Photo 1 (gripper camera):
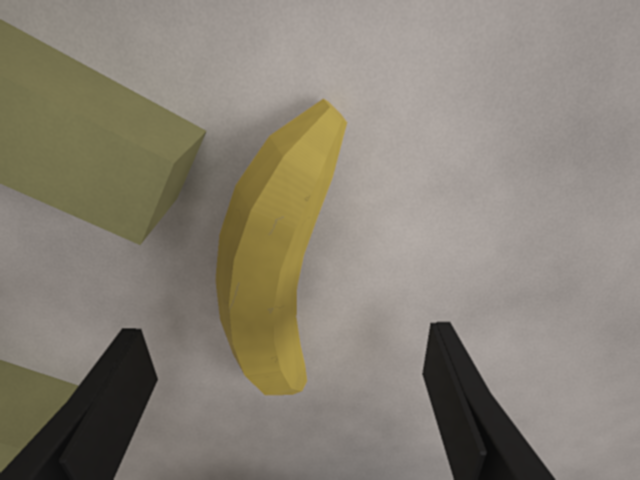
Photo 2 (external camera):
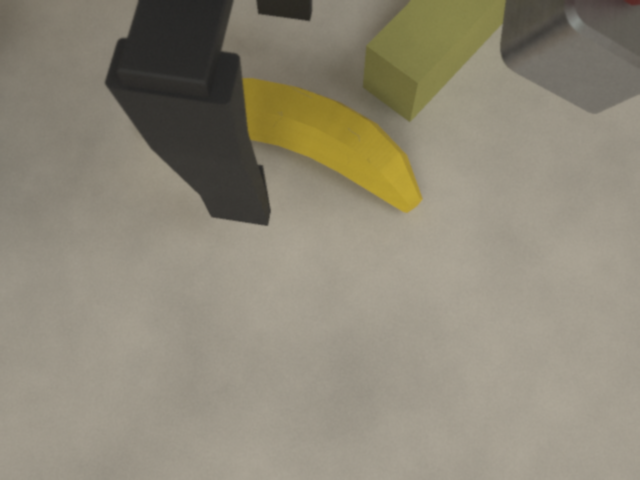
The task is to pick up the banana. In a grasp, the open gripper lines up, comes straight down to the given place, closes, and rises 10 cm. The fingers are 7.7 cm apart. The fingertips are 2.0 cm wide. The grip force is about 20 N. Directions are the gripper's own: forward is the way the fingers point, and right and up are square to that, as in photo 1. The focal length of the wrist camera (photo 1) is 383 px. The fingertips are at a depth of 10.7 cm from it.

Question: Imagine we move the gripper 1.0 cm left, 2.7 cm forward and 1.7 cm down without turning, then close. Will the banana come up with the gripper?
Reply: Yes

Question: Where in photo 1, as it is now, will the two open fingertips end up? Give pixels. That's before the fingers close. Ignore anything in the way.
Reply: (162, 331) and (374, 327)

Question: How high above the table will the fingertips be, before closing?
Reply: 0.9 cm

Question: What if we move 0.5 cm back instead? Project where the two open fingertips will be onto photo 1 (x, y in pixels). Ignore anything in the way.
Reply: (144, 367) and (429, 361)

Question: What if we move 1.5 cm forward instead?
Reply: (168, 319) and (414, 314)
